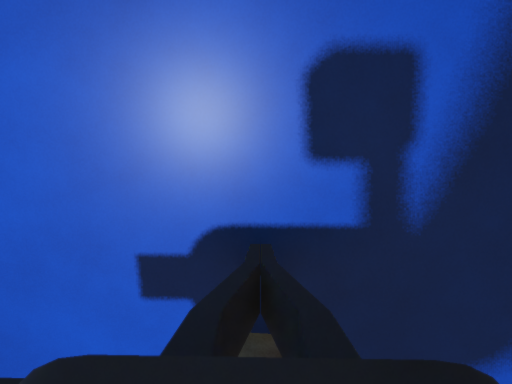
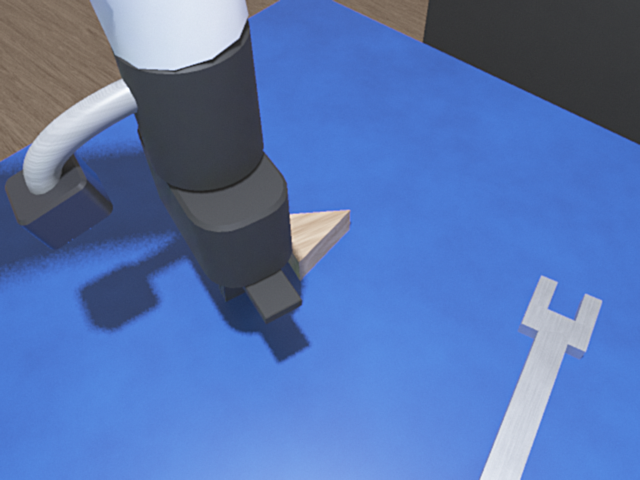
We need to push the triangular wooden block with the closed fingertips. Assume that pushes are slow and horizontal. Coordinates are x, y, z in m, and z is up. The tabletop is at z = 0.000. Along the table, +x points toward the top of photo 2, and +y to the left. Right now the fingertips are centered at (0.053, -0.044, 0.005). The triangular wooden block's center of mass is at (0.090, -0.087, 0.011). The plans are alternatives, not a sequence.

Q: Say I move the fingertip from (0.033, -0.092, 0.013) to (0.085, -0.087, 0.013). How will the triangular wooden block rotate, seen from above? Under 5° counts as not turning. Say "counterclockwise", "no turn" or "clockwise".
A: clockwise

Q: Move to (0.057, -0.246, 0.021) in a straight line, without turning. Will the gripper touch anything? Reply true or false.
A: true

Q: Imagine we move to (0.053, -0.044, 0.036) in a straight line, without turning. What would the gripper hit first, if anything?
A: Nothing

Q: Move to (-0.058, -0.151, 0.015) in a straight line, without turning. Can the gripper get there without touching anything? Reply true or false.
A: true

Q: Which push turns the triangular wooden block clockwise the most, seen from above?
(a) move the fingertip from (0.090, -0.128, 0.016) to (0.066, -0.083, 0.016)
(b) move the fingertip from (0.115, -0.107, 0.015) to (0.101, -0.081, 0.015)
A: (a)

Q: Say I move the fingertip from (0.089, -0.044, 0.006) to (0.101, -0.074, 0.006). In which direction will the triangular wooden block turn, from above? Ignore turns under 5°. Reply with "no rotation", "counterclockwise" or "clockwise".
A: clockwise

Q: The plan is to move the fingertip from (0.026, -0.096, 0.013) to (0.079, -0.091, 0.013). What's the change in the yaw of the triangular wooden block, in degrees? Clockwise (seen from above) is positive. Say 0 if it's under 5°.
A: 20

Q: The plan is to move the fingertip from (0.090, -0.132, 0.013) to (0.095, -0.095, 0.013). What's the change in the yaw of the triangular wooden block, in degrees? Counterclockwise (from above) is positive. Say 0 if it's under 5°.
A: 25

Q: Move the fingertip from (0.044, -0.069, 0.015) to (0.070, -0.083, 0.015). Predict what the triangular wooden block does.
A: It slides, and turns counterclockwise by about 25° (seen from above).
